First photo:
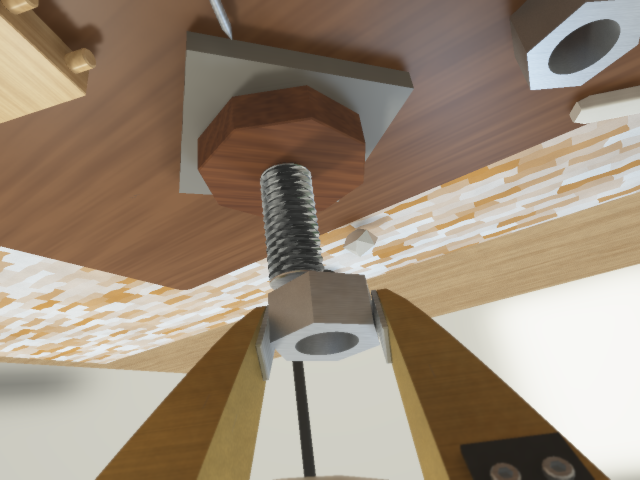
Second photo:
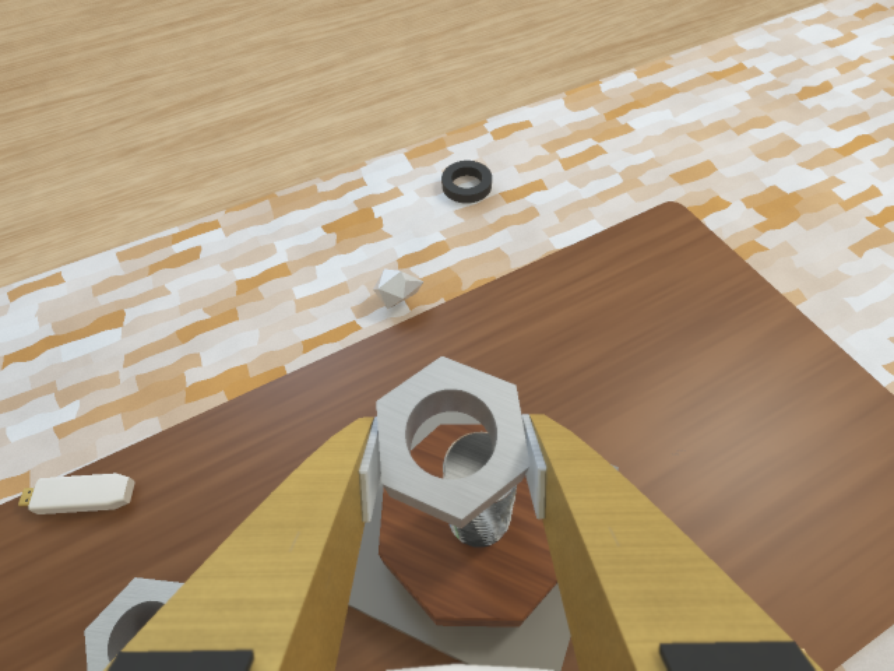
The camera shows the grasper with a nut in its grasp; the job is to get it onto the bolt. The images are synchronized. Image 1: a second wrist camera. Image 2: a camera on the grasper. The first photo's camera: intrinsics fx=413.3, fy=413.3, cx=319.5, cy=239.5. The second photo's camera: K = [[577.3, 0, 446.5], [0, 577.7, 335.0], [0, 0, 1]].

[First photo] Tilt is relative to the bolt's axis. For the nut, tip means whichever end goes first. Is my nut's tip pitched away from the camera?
Yes.
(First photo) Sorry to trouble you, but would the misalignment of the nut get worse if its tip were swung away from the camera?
Yes
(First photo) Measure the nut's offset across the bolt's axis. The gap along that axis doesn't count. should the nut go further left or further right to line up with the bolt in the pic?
further left
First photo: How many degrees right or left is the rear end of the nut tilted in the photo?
2° left.
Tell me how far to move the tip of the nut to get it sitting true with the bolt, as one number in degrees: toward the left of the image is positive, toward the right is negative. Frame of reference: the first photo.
2°
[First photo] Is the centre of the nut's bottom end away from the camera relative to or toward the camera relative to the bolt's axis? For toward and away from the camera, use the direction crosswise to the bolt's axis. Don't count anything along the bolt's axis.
Away
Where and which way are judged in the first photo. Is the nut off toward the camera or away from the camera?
away from the camera
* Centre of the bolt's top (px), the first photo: (298, 283)
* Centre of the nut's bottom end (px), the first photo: (321, 295)
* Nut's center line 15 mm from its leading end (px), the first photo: (325, 330)
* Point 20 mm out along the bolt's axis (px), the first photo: (303, 332)
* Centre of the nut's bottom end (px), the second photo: (451, 451)
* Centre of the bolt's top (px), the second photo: (481, 465)
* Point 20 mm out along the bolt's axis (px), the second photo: (482, 439)
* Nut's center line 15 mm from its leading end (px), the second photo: (451, 438)
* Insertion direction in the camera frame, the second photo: [0.03, 0.55, 0.83]
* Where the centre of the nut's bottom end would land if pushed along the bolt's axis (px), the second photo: (452, 458)
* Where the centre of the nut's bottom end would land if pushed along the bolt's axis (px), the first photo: (319, 282)
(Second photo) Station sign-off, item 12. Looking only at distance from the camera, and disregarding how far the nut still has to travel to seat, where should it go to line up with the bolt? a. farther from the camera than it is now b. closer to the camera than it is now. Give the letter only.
b
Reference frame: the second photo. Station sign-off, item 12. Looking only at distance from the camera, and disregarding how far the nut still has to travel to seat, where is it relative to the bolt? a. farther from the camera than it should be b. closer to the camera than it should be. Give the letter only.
a
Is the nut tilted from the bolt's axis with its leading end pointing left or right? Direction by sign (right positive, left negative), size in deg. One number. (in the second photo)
-1
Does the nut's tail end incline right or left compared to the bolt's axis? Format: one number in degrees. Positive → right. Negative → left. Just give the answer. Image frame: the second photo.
1
